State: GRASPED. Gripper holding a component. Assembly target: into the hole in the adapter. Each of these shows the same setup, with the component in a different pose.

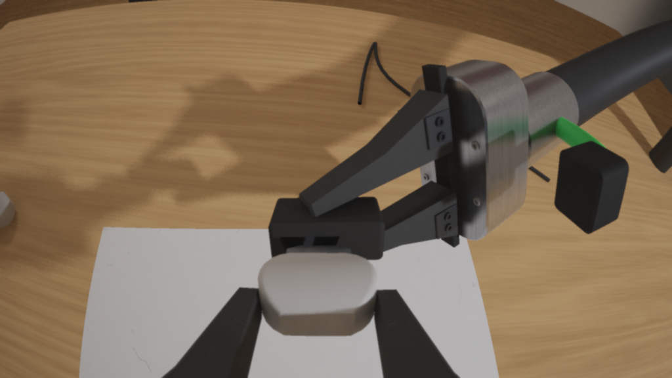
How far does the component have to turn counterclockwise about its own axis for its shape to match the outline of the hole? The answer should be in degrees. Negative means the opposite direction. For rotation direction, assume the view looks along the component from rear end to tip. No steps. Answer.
1.5
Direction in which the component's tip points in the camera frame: [-0.03, -0.39, 0.92]

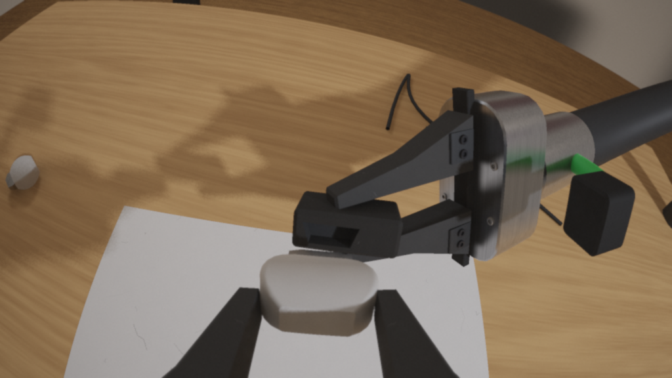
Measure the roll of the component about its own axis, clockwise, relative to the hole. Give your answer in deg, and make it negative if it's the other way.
-0.1
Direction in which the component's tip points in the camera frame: [-0.01, -0.31, 0.95]

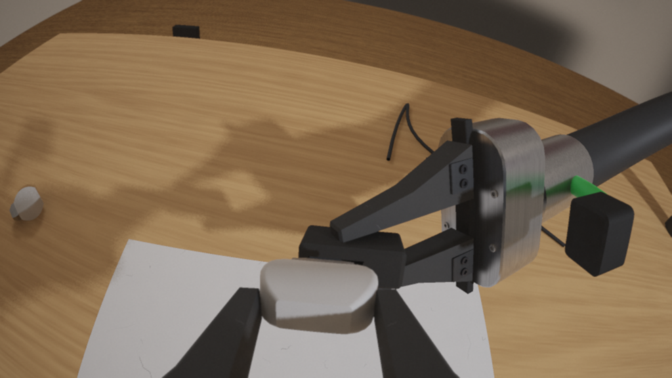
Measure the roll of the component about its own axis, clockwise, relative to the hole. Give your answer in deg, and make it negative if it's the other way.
-0.7
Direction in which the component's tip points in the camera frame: [0.04, -0.17, 0.98]

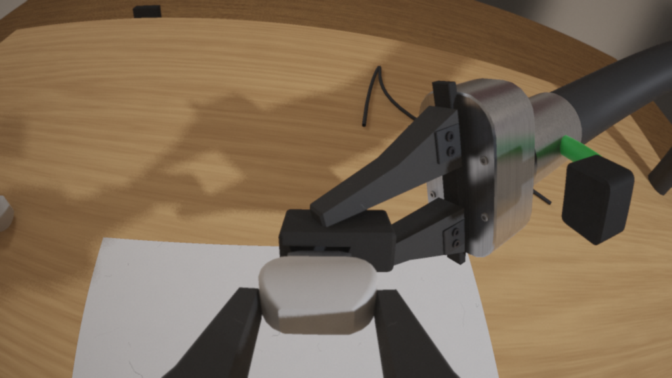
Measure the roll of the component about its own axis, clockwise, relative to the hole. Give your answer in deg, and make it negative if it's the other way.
0.0
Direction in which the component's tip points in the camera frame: [-0.01, -0.31, 0.95]

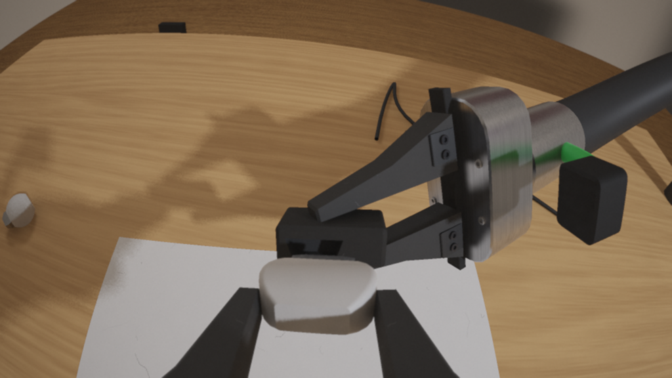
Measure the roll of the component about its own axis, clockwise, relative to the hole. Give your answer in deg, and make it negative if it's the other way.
0.0
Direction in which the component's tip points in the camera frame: [0.06, -0.24, 0.97]
